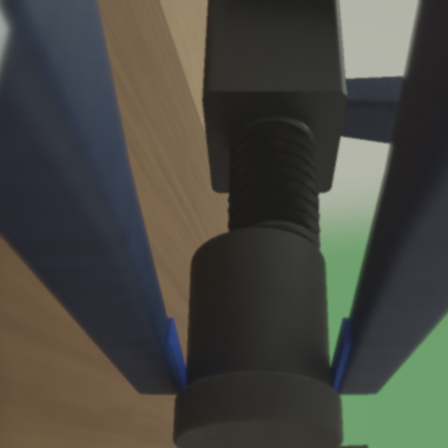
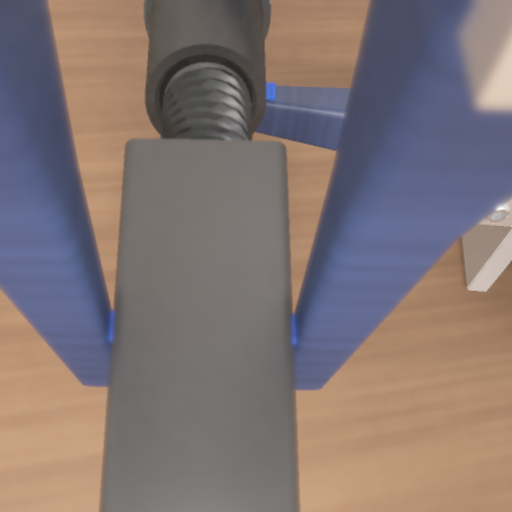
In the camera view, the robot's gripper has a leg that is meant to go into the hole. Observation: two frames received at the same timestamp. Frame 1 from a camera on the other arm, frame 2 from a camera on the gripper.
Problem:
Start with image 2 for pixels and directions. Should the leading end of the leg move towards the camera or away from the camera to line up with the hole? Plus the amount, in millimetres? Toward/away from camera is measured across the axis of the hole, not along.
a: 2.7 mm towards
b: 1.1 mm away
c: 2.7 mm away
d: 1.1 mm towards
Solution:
c
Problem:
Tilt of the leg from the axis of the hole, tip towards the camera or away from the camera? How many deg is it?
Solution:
0°
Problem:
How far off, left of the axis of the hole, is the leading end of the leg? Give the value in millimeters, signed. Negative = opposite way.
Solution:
-0.2
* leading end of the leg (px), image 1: (274, 255)
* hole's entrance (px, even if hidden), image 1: (258, 270)
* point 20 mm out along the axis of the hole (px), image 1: (258, 172)
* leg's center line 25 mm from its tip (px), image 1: (272, 136)
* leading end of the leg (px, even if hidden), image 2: (206, 102)
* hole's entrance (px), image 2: (205, 104)
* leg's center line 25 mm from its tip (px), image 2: (204, 213)
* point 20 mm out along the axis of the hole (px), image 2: (204, 188)
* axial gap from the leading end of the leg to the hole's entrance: 2.8 mm
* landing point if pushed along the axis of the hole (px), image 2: (206, 91)
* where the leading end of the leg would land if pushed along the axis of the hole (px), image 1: (274, 269)
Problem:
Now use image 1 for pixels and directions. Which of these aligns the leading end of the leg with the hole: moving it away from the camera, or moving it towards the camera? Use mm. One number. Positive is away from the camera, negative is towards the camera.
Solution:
0.1
